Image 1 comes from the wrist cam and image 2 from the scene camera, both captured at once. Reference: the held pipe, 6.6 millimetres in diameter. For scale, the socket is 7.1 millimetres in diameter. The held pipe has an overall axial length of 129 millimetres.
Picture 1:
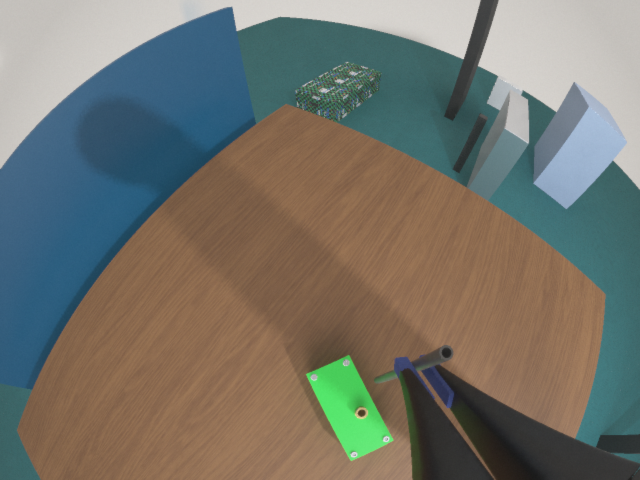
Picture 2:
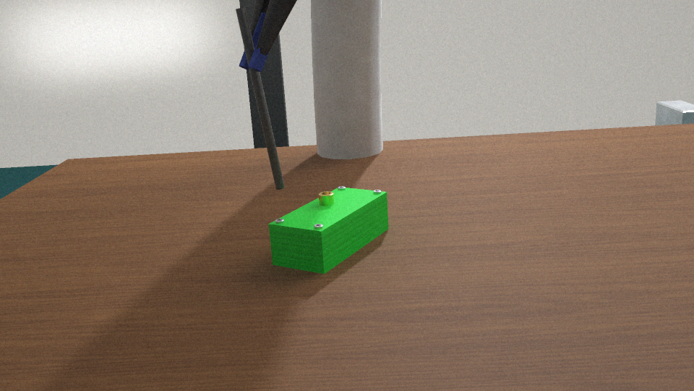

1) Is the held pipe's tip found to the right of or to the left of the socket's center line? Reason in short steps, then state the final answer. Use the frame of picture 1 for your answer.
Tip at (377, 380), socket at (361, 413)
Gap along the axis ≈ 7.9 mm
Pushed straight in, it lands at (376, 379)
Its miss has a component of 14.8 px to the right
Scale that way ≈ 1.13 px/mm
Offset = 14.8 / 1.13 = 13.1 mm
Final answer: right
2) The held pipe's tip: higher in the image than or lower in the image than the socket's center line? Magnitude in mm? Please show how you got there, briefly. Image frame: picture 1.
Tip at (377, 380), socket at (361, 413)
Gap along the axis ≈ 7.9 mm
Pushed straight in, it lands at (376, 379)
Its miss has a component of 32.7 px toward the top of the picture
Scale that way ≈ 1.07 px/mm
Offset = 32.7 / 1.07 = 30.6 mm
Final answer: higher, 30.6 mm
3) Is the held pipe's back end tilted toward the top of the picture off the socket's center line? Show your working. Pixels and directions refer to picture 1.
Tip at (377, 380)
50 mm back along its center line: (393, 374)
If it were straight, that would be at (392, 383)
The difference has a component of 8.7 px toward the top of the picture
At about 1.41 px/mm, that's 8.7 / 1.41 = 6.2 mm
Its back end leans asin(6.2 / 50) = 7° that way, so its tip points toward the bottom of the picture
Final answer: yes
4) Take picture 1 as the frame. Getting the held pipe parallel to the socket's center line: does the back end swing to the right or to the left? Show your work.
Tip at (377, 380)
50 mm back along its center line: (393, 374)
If it were straight, that would be at (392, 383)
The difference has a component of 1.9 px to the right
At about 1.44 px/mm, that's 1.9 / 1.44 = 1.3 mm
Its back end leans asin(1.3 / 50) = 1° that way, so its tip points to the left
Final answer: left
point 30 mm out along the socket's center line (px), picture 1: (367, 419)
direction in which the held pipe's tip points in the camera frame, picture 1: [-0.03, 0.59, 0.81]
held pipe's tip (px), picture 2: (280, 188)
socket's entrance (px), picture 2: (325, 193)
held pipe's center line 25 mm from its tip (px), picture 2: (273, 155)
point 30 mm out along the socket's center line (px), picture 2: (323, 153)
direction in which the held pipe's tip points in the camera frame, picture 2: [0.18, 0.93, 0.33]
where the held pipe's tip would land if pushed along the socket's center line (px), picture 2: (281, 198)
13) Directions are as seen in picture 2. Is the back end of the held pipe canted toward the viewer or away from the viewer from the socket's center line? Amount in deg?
toward, 2°
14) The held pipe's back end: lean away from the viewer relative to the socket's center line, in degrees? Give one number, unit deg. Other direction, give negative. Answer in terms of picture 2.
-2
